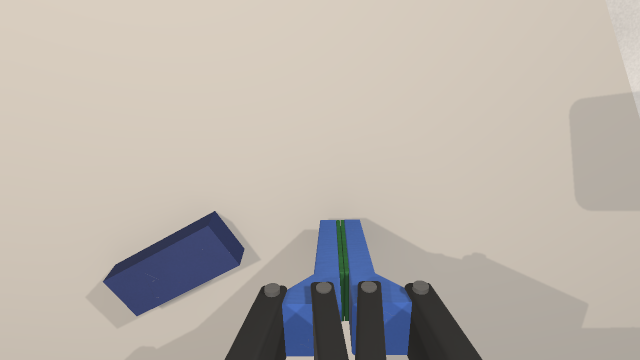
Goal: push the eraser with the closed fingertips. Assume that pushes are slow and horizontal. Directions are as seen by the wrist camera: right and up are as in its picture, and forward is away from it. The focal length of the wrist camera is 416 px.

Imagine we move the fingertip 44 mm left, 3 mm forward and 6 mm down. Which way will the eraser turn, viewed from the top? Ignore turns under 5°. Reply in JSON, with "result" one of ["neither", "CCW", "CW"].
{"result": "neither"}

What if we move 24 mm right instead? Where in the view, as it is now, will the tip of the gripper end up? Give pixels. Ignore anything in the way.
(400, 242)
